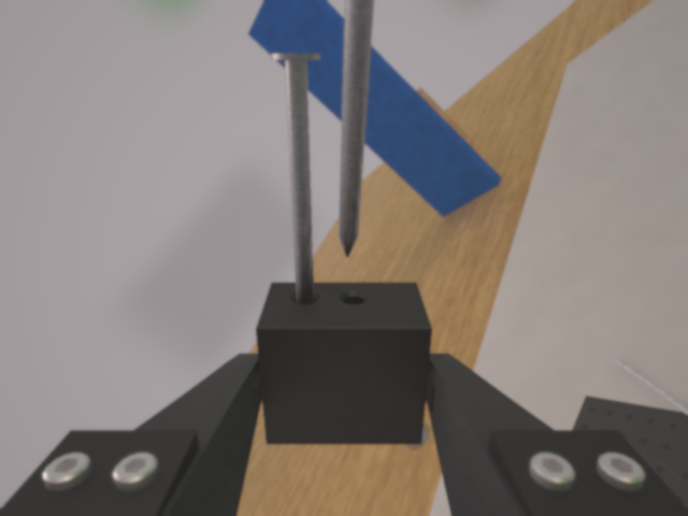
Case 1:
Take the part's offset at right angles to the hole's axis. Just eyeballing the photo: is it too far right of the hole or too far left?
It's too far left.
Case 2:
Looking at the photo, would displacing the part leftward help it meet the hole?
No
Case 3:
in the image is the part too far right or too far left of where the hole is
too far left
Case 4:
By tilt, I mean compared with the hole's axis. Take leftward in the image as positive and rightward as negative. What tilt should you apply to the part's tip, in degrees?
-2°
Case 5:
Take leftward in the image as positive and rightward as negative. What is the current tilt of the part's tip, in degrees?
2°
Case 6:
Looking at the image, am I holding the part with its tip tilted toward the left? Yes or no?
Yes
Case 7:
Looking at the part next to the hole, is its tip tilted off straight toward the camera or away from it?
Its tip is tilted off away from the camera.
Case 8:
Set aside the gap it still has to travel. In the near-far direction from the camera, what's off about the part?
It's too near the camera.
